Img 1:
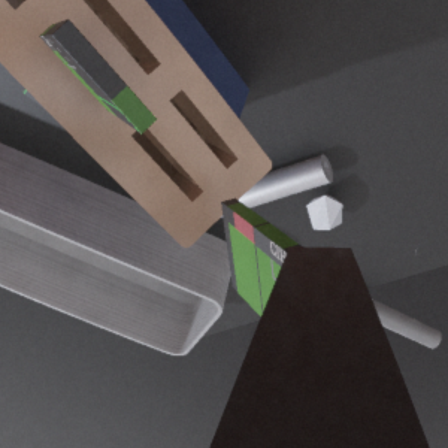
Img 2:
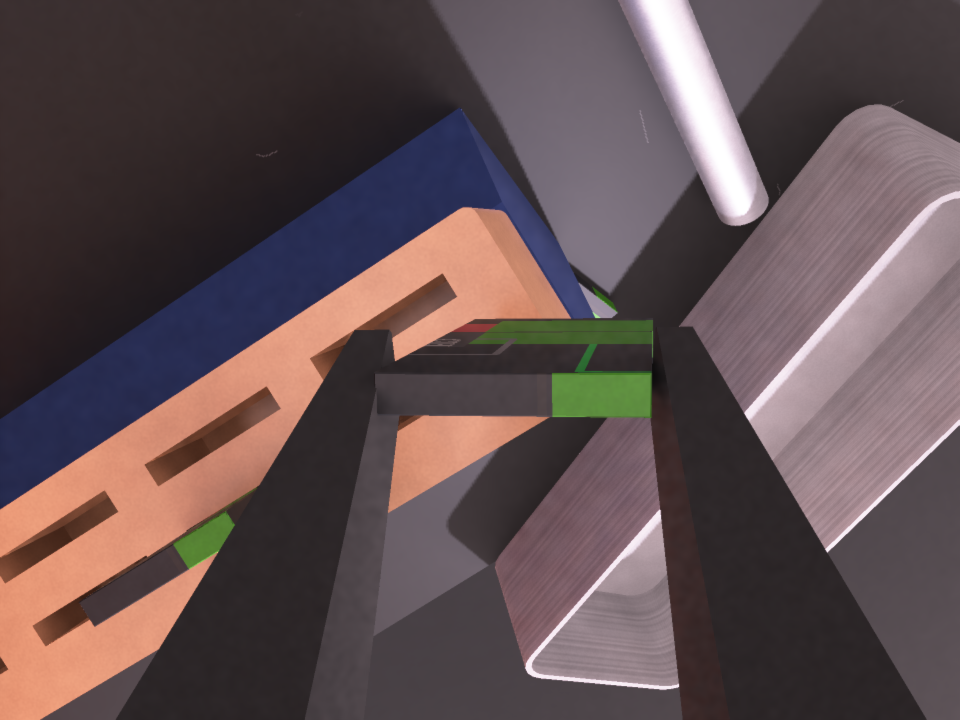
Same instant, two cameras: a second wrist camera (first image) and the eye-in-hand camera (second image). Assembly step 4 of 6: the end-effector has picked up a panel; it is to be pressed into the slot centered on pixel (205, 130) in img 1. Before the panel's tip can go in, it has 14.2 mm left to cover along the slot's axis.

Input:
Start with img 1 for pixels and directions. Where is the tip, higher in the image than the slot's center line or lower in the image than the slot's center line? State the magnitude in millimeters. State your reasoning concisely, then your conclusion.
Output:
Tip at (233, 243), slot at (205, 130)
Gap along the axis ≈ 14.2 mm
Pushed straight in, it lands at (219, 230)
Its miss has a component of 101.9 px down in the image
Scale that way ≈ 2.49 px/mm
Offset = 101.9 / 2.49 = 40.9 mm
So: 40.9 mm lower
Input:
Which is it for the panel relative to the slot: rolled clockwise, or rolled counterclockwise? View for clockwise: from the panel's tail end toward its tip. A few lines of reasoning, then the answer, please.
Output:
Across its tip, its midline runs from (226, 245) to (240, 241)
Matched to the slot, that would run from (228, 248) to (238, 238)
So it's rolled about 31° clockwise
So: Clockwise
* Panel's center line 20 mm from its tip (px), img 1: (256, 264)
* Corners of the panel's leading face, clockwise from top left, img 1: (220, 201), (235, 197), (245, 282), (232, 286)
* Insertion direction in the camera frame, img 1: [-0.50, -0.46, 0.73]
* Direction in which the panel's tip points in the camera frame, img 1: [-0.50, -0.46, 0.73]
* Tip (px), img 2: (563, 332)
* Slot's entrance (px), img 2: (382, 328)
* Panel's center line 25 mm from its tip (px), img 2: (551, 346)
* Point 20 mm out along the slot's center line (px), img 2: (357, 337)
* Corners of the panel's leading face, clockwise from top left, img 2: (475, 318), (653, 317), (653, 346), (476, 346)
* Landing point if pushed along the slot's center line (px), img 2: (568, 325)
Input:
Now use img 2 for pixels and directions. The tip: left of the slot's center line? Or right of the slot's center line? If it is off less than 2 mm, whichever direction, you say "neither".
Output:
Right
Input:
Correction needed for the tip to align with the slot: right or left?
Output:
Left
